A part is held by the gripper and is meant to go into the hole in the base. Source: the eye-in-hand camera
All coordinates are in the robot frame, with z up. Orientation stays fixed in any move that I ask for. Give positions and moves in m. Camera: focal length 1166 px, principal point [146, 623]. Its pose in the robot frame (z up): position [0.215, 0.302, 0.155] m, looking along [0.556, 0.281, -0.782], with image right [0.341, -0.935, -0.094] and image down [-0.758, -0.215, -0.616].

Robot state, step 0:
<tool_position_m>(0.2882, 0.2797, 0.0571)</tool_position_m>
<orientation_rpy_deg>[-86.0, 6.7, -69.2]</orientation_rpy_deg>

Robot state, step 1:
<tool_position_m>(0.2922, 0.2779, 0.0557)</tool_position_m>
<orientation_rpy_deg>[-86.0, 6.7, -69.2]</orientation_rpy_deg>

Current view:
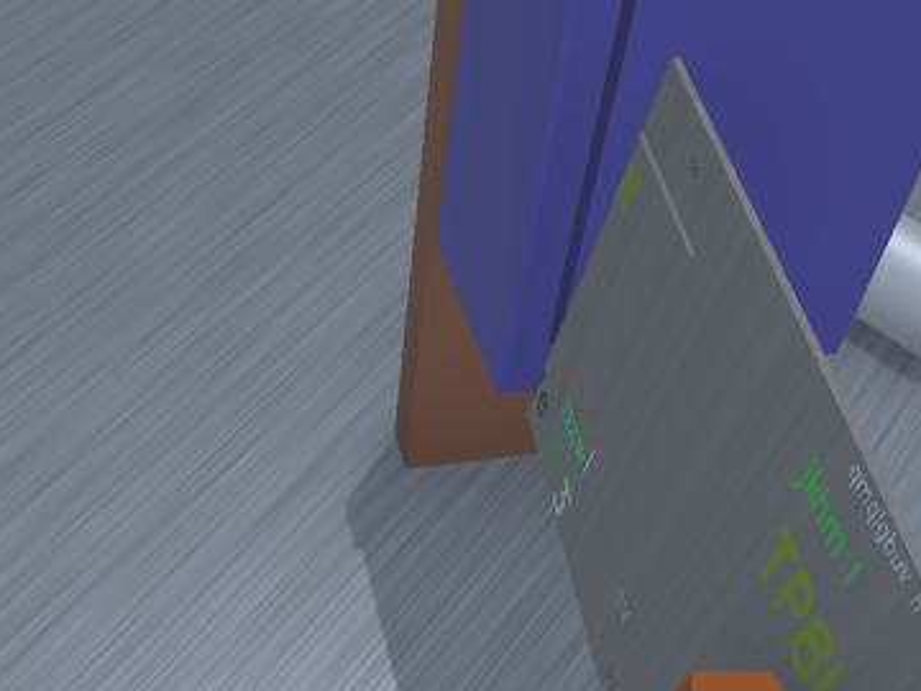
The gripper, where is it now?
(0.2922, 0.2779, 0.0557)

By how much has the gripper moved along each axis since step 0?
(0.0040, -0.0018, -0.0014)

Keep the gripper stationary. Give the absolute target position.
(0.2922, 0.2779, 0.0557)
